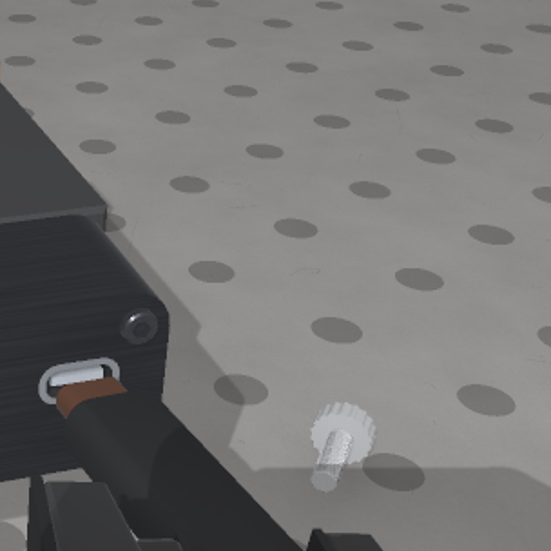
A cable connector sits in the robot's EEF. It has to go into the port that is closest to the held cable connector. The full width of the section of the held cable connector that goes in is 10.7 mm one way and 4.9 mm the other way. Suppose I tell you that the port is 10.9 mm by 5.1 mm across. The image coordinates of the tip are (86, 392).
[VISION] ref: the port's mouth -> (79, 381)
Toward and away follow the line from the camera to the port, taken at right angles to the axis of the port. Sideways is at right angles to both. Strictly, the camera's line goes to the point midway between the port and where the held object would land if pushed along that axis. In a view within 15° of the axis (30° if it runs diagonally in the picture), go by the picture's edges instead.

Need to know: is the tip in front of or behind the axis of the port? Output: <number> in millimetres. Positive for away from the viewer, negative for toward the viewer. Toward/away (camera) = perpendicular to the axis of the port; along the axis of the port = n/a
0.0
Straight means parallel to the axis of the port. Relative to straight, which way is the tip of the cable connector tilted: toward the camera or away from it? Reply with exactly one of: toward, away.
toward
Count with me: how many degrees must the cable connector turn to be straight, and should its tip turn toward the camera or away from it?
4 degrees, away from the camera.
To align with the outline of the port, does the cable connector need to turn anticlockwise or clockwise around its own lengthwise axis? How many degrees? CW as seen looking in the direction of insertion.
Anticlockwise, 5°
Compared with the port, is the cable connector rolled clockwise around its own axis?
Yes
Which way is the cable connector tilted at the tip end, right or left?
Left
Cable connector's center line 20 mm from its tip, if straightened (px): (139, 475)
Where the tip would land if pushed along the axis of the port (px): (79, 381)
